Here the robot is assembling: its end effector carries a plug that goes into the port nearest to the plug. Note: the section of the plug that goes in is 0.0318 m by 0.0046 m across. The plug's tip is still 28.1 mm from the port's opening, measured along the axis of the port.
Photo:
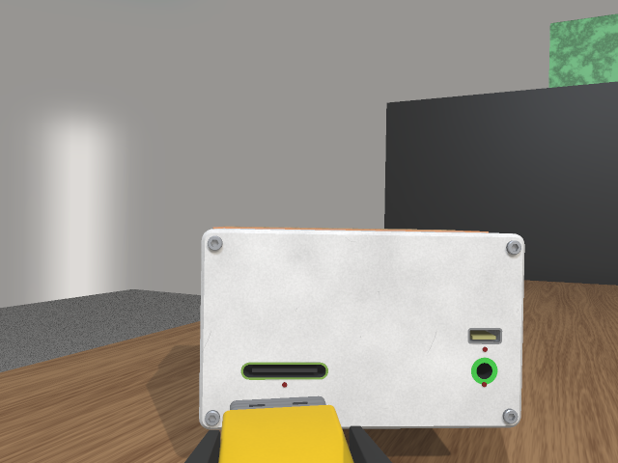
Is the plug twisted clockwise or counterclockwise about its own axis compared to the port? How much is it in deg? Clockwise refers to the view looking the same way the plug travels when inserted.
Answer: 1° counterclockwise
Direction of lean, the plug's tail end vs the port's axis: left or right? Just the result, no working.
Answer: right
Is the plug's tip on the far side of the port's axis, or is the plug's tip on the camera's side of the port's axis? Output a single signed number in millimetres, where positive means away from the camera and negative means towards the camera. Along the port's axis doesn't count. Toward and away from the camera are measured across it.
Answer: 3.1
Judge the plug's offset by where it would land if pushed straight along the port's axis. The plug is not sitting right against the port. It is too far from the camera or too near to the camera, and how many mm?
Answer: Too far from the camera, by 3.1 mm.
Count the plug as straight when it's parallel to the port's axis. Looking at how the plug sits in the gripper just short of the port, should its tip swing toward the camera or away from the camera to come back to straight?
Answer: Its tip should swing 8° away from the camera.
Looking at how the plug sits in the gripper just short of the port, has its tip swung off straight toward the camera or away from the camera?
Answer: Its tip has swung 8° toward the camera.
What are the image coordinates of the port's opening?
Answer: [284, 371]
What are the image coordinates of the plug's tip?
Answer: [277, 404]
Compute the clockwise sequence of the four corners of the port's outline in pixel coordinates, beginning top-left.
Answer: [244, 364], [325, 364], [325, 377], [243, 377]
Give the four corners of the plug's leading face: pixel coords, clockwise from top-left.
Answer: [230, 400], [323, 395], [323, 408], [231, 413]
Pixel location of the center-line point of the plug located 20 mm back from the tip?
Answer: [281, 436]
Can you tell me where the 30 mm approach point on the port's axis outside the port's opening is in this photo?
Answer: [285, 396]
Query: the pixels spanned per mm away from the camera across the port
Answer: 2.6
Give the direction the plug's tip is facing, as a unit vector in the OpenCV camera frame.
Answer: [-0.12, -0.14, 0.98]
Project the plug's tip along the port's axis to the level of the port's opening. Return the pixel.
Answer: [278, 379]
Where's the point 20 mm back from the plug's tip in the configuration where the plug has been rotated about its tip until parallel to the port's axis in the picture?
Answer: [277, 427]
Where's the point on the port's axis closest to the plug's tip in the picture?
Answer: [285, 394]
